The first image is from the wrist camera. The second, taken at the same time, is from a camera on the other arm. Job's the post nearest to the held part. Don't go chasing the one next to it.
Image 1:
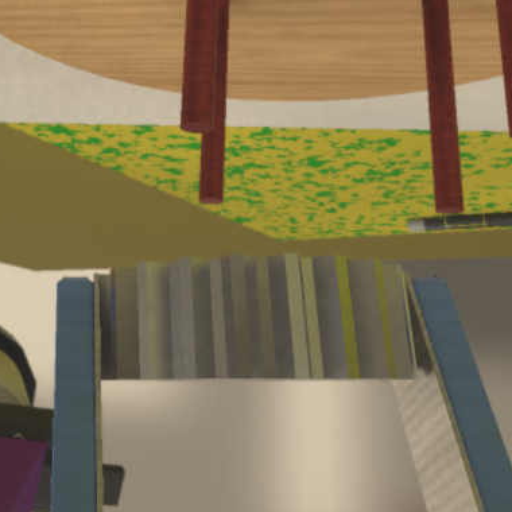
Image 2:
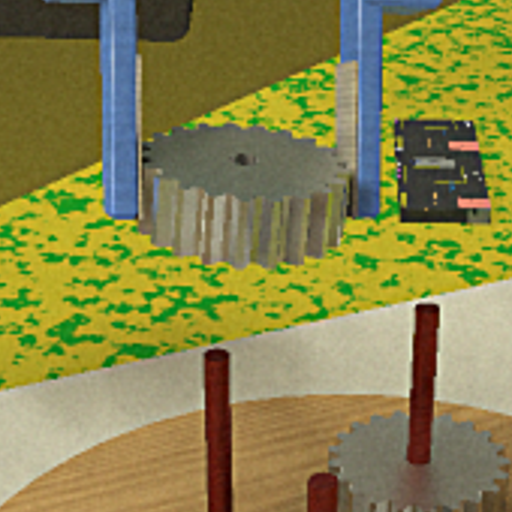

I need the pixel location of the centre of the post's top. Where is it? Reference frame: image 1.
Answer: (196, 128)

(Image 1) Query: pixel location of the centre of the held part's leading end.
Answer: (244, 277)

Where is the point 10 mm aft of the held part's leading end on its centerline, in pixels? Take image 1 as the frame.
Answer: (249, 352)

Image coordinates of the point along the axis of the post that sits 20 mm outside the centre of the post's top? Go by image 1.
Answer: (191, 251)

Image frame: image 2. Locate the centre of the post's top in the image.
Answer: (216, 355)

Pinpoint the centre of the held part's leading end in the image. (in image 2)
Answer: (239, 224)

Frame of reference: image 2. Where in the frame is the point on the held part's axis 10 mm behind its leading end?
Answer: (242, 177)

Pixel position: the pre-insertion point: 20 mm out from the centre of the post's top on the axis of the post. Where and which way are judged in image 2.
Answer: (214, 265)

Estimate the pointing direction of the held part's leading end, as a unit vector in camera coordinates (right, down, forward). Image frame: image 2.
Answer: [-0.11, 0.87, 0.48]

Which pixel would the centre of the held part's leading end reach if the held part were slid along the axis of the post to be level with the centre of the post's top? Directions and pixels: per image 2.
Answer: (240, 332)

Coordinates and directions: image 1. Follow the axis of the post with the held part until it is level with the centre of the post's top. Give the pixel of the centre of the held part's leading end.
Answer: (247, 114)

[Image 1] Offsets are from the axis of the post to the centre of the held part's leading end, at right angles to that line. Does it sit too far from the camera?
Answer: No.

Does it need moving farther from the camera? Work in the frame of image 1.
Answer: Yes.

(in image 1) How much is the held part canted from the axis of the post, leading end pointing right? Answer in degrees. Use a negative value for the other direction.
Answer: -5

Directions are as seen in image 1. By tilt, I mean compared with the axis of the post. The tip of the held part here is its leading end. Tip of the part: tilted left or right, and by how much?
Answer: Left by 5°

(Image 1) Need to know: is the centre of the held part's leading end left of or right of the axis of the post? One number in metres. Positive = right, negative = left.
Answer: +0.008

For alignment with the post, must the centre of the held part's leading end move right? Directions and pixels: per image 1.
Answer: No

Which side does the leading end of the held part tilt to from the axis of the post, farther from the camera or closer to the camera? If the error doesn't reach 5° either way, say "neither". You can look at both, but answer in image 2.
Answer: neither
